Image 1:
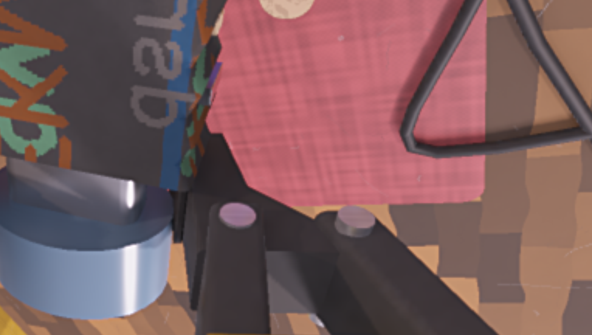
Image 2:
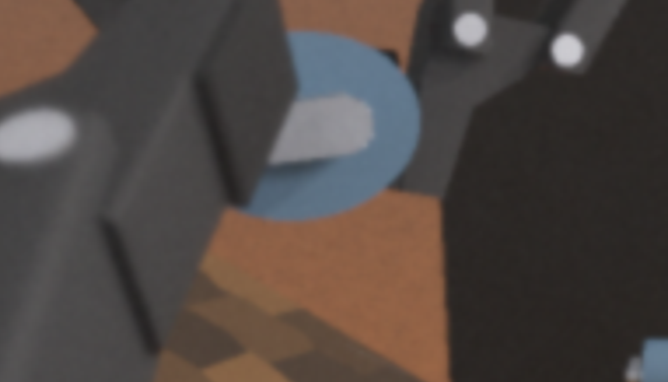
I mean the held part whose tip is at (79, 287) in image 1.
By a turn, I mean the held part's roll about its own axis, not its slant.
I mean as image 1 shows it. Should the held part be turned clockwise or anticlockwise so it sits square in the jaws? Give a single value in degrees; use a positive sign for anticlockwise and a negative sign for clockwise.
17
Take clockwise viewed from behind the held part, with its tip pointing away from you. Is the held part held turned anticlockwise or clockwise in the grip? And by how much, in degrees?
17° clockwise
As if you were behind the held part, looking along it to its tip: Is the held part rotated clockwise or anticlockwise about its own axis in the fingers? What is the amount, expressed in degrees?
17° clockwise
